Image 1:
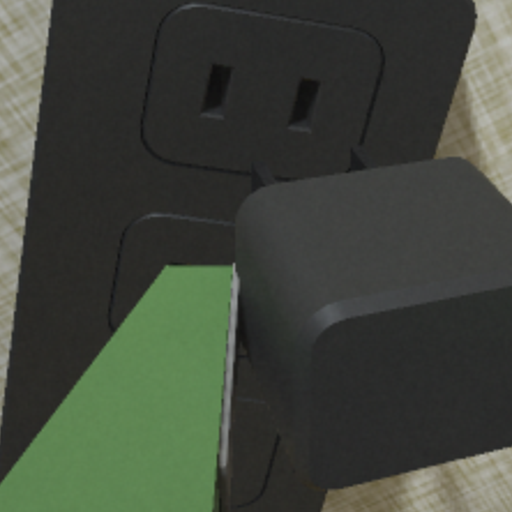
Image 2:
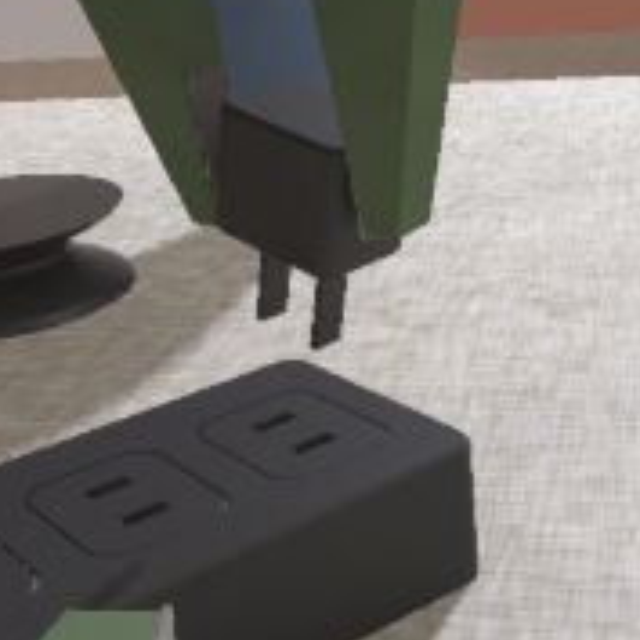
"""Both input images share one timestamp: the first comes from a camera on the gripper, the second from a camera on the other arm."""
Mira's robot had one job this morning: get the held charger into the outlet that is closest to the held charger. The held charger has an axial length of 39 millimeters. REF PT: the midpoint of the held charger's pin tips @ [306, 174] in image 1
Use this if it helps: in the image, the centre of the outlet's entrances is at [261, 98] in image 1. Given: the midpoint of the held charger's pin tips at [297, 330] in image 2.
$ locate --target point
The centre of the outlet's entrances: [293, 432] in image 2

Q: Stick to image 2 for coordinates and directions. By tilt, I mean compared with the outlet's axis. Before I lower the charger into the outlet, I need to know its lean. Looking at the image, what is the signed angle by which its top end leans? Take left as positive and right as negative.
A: -10.3°
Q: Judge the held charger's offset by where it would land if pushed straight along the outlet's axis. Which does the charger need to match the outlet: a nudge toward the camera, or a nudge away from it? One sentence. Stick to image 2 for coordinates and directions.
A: It needs a nudge away from the camera.
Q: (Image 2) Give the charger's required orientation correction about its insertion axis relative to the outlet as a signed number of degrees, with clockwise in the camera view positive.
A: 11.6°
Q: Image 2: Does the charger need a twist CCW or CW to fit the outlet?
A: It needs an 11.6° twist CW.
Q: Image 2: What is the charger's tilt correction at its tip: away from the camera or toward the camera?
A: The tip needs 7.7° toward the camera.
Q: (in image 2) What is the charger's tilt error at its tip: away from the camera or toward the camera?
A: The tip is off by 7.7° away from the camera.
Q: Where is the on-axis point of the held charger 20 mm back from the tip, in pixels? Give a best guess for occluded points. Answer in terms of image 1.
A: [365, 264]
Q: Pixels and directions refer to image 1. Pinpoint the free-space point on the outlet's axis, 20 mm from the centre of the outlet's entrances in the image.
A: [271, 172]
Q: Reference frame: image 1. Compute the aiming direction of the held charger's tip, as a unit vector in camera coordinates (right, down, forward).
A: [-0.30, -0.39, 0.87]
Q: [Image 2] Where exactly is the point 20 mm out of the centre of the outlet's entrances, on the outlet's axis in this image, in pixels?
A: [280, 328]
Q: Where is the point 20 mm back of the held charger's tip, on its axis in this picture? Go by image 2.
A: [307, 224]
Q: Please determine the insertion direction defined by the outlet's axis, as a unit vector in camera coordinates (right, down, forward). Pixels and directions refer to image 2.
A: [0.09, 0.92, 0.38]
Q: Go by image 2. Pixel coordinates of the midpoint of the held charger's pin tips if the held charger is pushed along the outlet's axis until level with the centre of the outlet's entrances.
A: [310, 438]
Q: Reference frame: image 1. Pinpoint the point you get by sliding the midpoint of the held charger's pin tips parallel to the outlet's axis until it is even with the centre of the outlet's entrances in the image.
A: [292, 98]
